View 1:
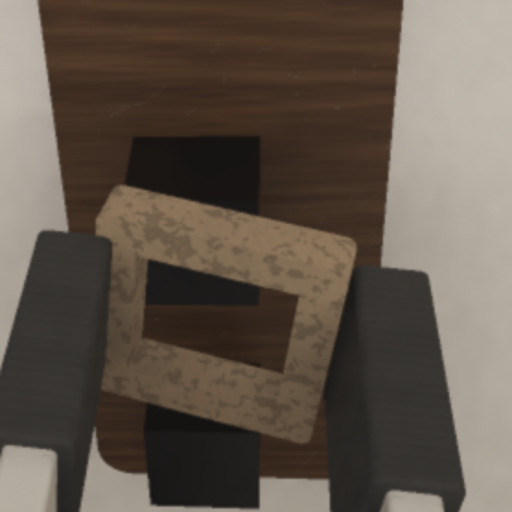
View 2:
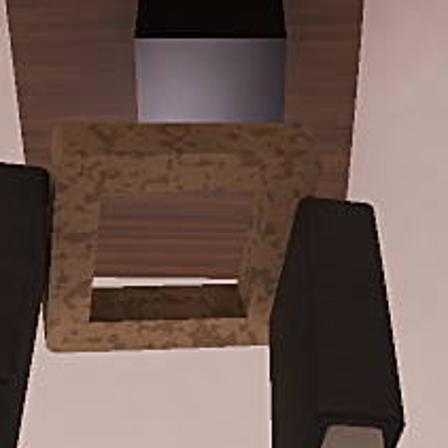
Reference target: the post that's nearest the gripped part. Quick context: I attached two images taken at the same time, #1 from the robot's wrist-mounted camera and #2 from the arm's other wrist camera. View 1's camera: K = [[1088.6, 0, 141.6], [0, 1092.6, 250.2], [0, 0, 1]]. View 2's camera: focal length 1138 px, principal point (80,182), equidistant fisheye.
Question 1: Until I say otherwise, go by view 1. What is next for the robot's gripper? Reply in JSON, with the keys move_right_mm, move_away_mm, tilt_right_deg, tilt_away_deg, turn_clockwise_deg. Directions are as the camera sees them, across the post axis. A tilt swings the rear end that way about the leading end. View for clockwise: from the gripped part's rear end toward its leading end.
{"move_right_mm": -4.7, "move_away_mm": 7.1, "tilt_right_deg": 11, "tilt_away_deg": -2, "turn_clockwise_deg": -8}
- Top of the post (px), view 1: (192,254)
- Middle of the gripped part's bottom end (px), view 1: (220,301)
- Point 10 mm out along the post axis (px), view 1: (188,295)
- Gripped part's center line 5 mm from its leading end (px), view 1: (211,325)
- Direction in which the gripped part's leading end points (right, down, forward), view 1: [0.29, -0.61, 0.74]
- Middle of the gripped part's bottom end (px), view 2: (170,224)
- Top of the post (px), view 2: (210,101)
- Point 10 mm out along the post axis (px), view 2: (210,143)
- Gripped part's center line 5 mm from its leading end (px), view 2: (176,249)
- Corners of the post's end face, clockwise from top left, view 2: (134,38), (286,38), (281,160), (140,159)
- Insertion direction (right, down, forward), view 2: [0.09, -0.63, 0.77]
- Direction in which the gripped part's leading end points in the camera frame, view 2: [-0.10, -0.60, 0.79]
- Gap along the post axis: 19 mm
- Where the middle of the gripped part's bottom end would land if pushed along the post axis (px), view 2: (174,138)
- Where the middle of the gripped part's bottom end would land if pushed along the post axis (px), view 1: (225,220)
